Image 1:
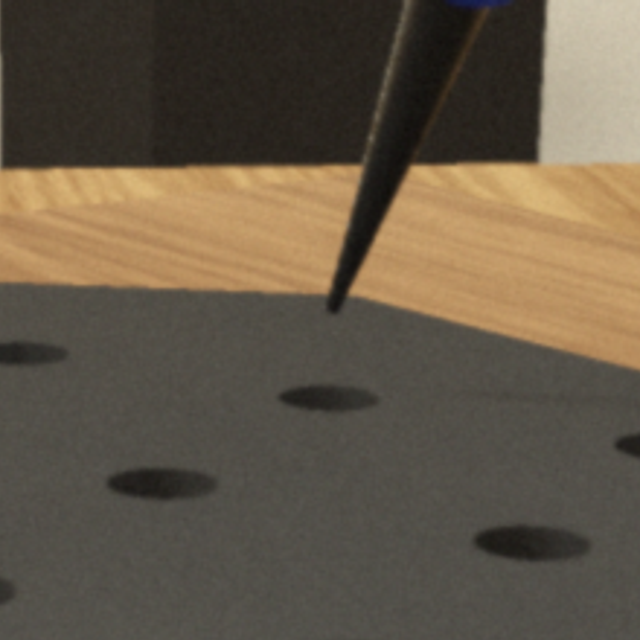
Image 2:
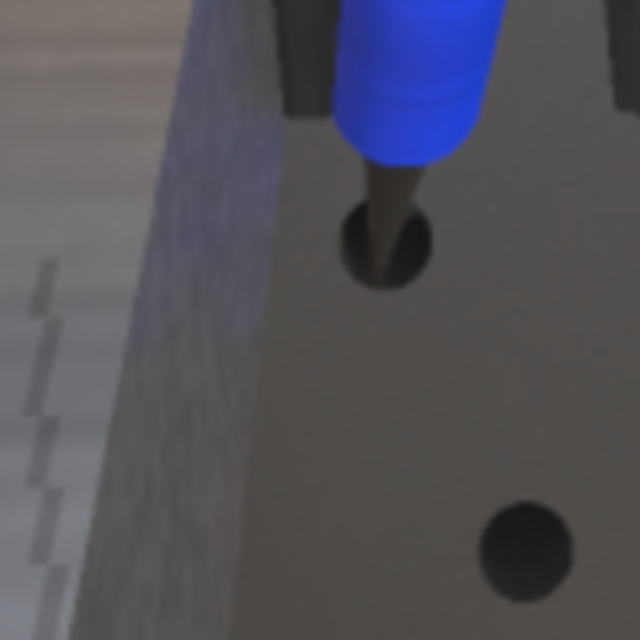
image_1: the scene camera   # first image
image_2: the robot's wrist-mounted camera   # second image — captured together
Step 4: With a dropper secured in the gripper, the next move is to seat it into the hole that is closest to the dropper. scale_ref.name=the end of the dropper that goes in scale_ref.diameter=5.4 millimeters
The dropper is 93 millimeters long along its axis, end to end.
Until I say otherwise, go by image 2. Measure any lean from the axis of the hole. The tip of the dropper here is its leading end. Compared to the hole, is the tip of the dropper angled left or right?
Left.
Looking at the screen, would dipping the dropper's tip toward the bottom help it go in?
No
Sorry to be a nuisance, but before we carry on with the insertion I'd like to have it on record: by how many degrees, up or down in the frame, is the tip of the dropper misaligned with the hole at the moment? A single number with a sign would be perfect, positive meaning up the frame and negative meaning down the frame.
-30°
